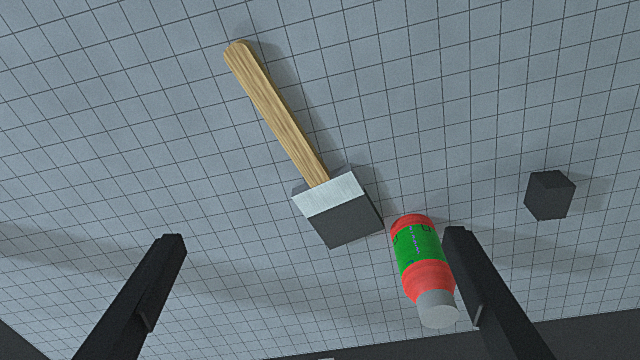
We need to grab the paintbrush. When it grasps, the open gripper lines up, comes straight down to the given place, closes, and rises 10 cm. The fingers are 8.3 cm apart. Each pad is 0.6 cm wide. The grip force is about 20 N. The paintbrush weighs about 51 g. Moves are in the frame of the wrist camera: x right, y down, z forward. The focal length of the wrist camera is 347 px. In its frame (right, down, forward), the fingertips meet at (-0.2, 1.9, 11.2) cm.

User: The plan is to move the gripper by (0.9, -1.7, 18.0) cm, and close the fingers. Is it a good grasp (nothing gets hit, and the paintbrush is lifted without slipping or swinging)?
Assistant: Yes.
